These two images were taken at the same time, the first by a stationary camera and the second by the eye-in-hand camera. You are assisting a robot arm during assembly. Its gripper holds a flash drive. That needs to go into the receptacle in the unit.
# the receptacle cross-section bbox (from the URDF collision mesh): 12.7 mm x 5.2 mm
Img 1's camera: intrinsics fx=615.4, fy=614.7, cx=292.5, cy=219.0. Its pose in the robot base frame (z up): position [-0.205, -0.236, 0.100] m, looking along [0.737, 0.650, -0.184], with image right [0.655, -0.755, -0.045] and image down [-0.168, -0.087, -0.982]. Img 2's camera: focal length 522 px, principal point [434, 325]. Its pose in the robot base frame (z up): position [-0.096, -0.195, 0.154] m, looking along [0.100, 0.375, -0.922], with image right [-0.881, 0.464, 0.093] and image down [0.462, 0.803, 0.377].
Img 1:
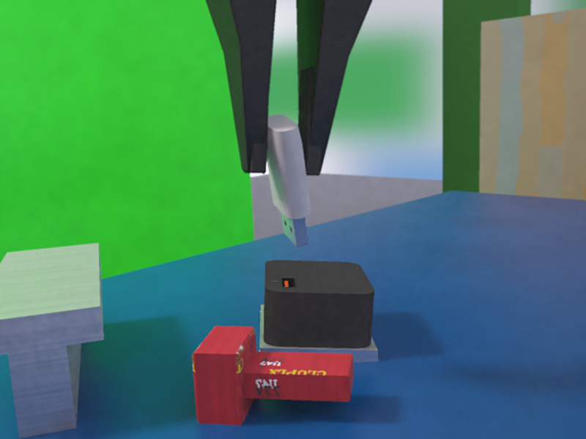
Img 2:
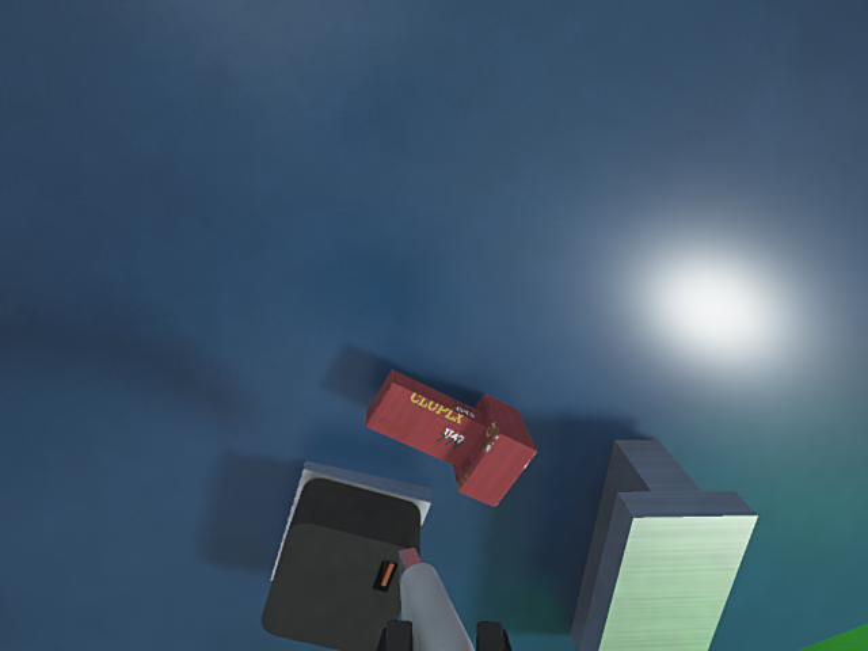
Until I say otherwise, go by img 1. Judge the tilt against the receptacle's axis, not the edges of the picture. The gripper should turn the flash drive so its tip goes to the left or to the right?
So the tip goes to the left.

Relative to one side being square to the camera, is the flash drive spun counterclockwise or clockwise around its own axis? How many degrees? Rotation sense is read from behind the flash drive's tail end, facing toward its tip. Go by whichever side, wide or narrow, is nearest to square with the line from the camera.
18.5 deg counterclockwise

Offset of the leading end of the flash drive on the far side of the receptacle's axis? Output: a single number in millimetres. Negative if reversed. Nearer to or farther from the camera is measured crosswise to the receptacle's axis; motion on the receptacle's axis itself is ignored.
-28

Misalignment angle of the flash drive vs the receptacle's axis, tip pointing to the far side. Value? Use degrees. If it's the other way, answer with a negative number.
18.4

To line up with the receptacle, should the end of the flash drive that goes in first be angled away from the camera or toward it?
toward

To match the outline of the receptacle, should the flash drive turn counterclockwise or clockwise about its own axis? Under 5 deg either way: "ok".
clockwise

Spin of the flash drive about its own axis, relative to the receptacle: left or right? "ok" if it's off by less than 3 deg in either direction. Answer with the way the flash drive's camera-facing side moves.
right

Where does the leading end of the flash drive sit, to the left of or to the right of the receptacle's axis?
right

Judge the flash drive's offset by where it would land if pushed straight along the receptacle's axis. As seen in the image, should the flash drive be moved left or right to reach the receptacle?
Left
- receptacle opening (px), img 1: [288, 282]
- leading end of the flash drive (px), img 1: [296, 238]
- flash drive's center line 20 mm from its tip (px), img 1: [288, 187]
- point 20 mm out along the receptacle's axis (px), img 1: [290, 233]
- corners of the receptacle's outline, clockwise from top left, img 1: [281, 278], [294, 278], [295, 287], [282, 286]
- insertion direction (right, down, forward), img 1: [-0.04, 0.98, 0.18]
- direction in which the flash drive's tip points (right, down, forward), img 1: [0.13, 0.87, 0.47]
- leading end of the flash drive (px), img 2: [407, 570]
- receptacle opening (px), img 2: [384, 576]
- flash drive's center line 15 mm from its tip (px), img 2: [422, 607]
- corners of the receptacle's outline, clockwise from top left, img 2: [382, 559], [398, 563], [386, 592], [371, 588]
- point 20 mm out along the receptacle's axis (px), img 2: [379, 632]
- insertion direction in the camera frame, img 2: [-0.01, -0.35, 0.94]
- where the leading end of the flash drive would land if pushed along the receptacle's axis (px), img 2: [410, 506]
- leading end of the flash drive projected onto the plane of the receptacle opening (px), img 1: [293, 305]
